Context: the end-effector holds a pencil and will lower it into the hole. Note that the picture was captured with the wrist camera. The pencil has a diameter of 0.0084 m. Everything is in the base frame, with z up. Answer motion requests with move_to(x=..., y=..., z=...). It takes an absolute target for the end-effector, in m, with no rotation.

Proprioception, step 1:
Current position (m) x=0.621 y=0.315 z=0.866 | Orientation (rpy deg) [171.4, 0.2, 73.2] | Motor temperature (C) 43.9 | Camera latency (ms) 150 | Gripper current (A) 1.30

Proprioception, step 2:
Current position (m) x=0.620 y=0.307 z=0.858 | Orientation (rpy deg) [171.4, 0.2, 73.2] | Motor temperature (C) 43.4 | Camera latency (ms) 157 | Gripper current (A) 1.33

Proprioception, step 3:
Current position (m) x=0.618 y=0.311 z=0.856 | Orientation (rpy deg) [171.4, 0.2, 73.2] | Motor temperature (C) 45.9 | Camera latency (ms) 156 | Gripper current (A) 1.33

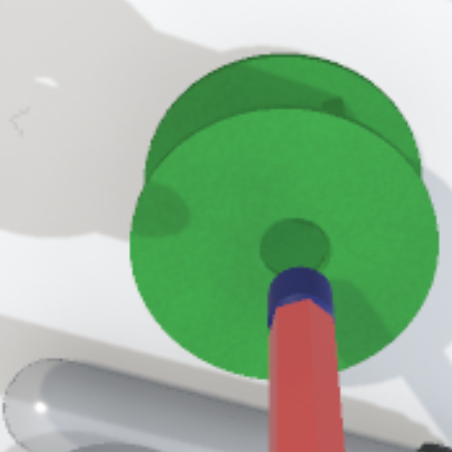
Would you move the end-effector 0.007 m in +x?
move_to(x=0.625, y=0.311, z=0.856)
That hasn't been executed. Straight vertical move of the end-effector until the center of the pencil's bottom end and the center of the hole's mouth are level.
move_to(x=0.618, y=0.311, z=0.846)
